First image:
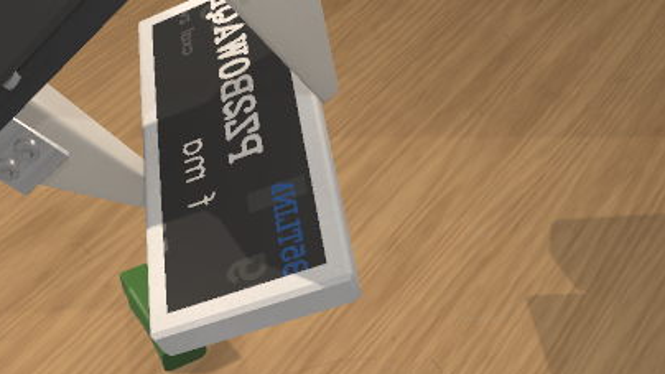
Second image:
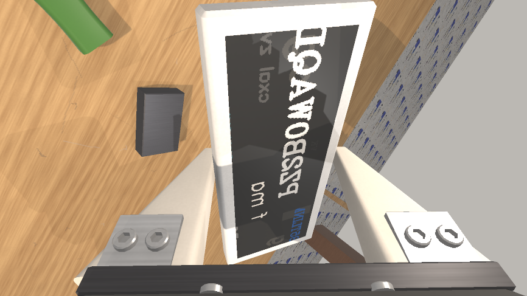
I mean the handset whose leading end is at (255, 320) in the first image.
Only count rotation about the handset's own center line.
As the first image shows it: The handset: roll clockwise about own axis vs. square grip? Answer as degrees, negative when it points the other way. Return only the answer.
19
